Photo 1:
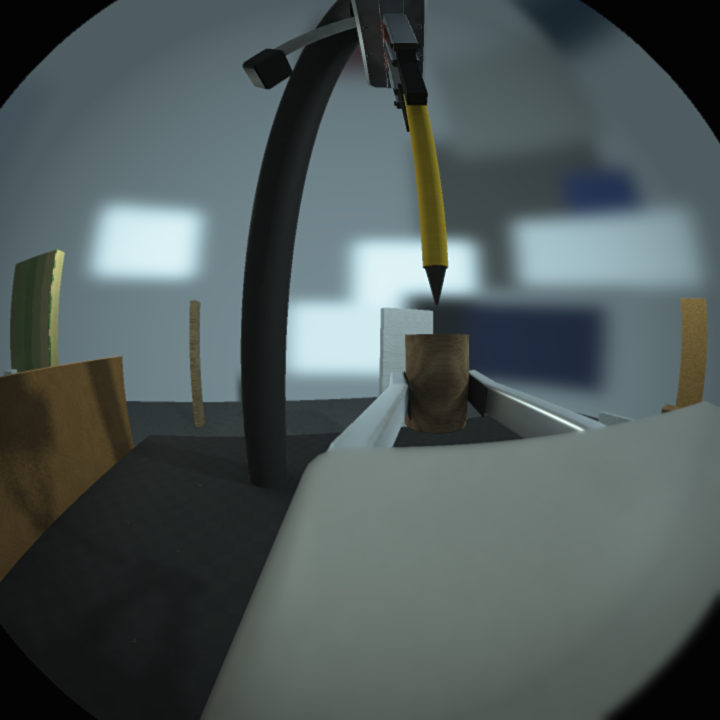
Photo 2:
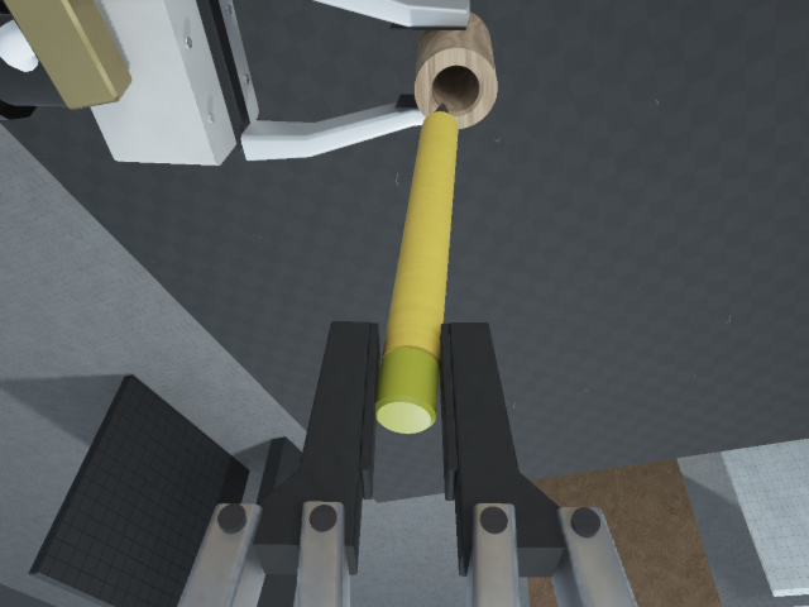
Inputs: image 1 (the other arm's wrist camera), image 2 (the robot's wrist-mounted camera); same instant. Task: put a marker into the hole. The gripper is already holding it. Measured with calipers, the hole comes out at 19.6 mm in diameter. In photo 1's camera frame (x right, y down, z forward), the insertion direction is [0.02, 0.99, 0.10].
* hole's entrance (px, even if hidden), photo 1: [437, 334]
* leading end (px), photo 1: [436, 305]
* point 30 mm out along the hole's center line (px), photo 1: [435, 278]
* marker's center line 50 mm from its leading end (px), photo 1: [431, 213]
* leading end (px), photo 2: [442, 104]
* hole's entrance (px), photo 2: [455, 90]
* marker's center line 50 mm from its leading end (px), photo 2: [434, 173]
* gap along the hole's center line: 14.6 mm
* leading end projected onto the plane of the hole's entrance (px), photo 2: [443, 88]
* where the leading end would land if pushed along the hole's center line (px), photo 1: [437, 334]
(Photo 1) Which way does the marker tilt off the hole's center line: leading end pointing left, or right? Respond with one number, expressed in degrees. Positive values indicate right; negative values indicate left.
-1
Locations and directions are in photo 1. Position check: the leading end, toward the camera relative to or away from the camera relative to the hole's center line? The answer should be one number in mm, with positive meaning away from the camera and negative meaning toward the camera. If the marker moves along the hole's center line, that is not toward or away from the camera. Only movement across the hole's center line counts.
-5.2
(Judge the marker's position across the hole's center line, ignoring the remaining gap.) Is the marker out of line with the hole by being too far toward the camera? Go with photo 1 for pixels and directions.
Yes
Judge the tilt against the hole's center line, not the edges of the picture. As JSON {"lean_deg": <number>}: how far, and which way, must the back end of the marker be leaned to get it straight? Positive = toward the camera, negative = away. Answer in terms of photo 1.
{"lean_deg": -3}
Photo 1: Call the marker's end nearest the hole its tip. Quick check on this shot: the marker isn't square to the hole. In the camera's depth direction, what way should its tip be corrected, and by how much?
Toward the camera, 3°
